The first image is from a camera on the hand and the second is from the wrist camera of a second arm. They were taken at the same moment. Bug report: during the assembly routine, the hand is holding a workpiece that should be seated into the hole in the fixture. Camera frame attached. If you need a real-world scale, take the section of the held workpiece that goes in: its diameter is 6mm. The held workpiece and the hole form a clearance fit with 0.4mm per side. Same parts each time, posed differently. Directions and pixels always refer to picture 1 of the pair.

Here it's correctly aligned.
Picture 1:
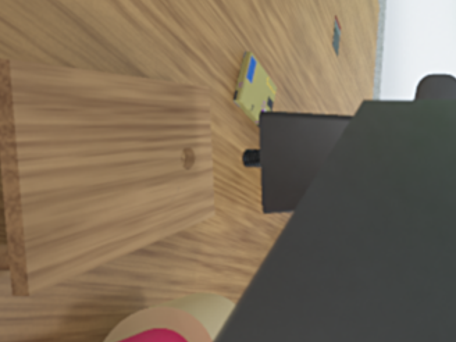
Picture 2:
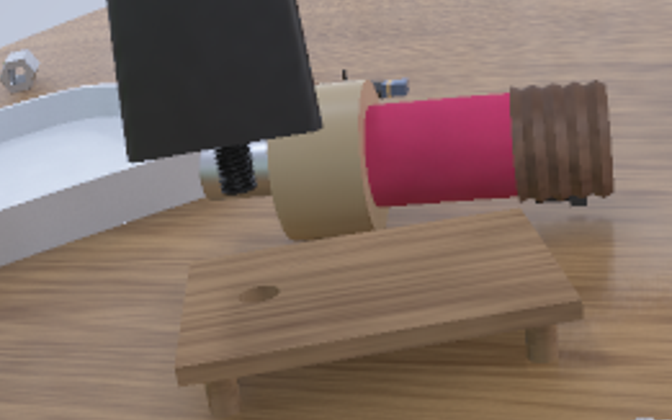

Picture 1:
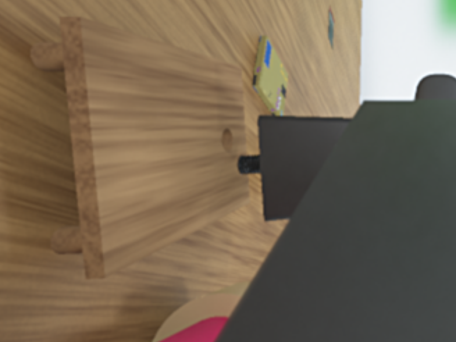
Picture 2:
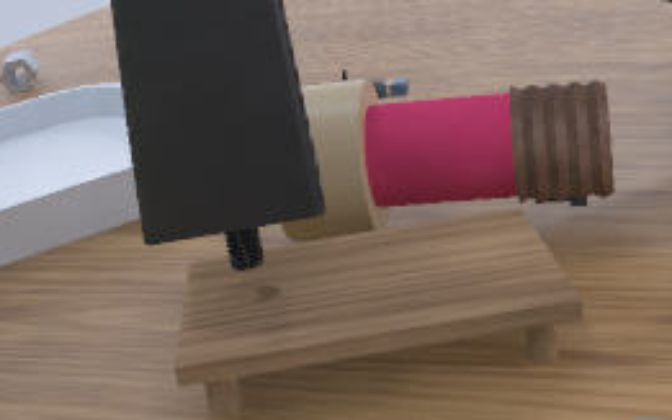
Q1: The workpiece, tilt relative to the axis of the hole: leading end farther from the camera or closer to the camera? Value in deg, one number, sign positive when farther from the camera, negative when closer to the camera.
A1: 0
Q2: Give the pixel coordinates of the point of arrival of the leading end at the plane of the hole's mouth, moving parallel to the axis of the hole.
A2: (231, 165)

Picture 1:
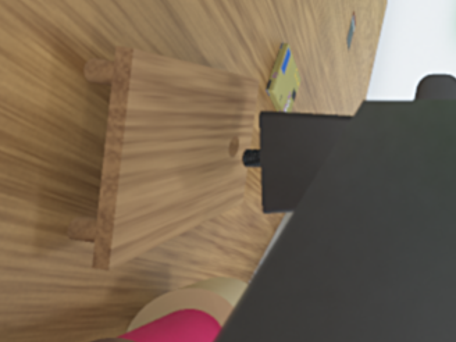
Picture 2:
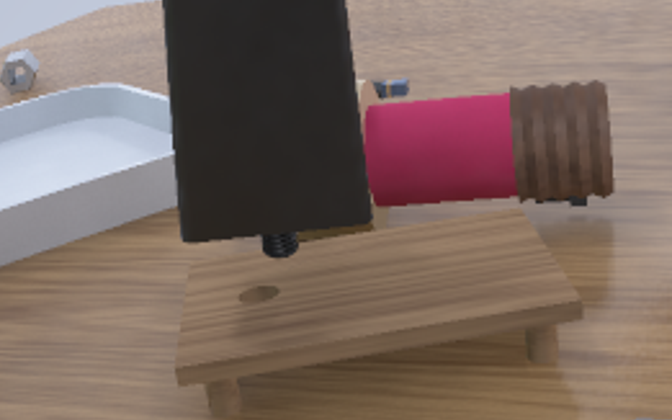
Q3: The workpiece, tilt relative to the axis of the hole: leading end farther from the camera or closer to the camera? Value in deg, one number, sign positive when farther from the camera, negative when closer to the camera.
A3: 5
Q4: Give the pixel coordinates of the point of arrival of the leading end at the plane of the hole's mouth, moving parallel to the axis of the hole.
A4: (226, 155)

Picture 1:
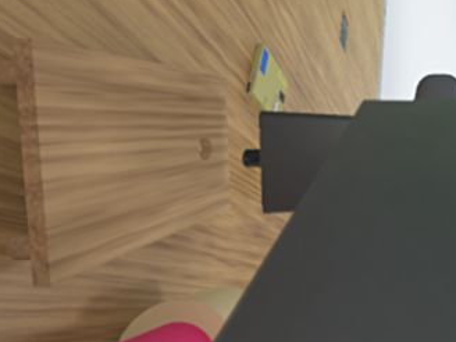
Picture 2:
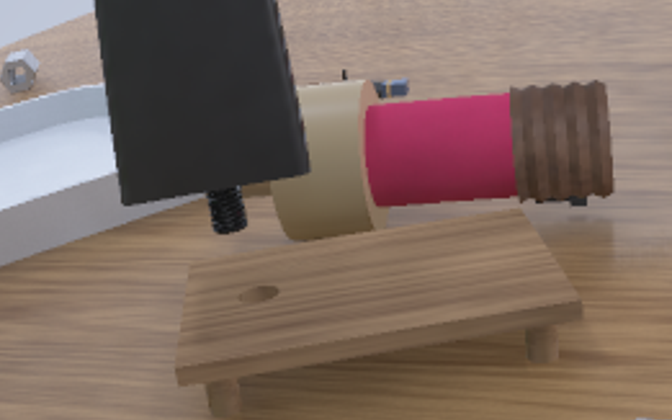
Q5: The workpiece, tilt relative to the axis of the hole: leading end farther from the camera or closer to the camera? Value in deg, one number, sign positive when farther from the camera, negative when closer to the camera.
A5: 0
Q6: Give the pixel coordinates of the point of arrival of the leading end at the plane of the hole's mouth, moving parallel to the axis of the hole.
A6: (210, 158)
